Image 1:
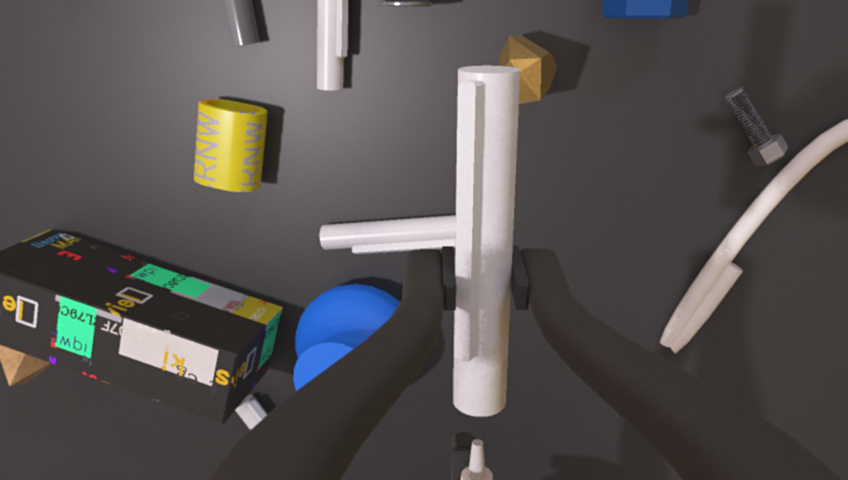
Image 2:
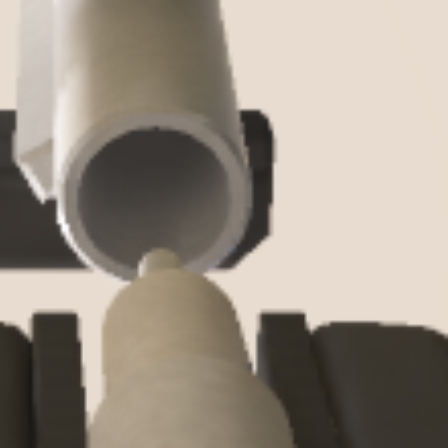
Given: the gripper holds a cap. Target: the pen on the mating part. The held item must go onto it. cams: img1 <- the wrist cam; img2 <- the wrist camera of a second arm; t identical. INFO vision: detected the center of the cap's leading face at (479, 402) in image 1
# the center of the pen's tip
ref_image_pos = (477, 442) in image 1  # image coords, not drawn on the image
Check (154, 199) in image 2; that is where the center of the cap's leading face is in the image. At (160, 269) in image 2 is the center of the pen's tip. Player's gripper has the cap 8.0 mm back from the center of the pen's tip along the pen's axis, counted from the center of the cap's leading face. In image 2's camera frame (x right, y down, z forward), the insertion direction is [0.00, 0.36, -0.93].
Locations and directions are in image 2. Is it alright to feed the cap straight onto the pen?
Yes. It's lined up and straight, so slide it straight on.
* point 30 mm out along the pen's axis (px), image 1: (480, 285)
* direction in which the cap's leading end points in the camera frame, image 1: [0.00, 0.94, 0.35]
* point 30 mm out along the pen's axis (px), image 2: (126, 57)
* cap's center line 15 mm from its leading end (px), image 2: (144, 92)
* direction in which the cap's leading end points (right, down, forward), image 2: [-0.02, 0.37, -0.93]
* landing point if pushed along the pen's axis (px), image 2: (164, 265)
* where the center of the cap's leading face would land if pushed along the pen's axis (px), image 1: (478, 441)
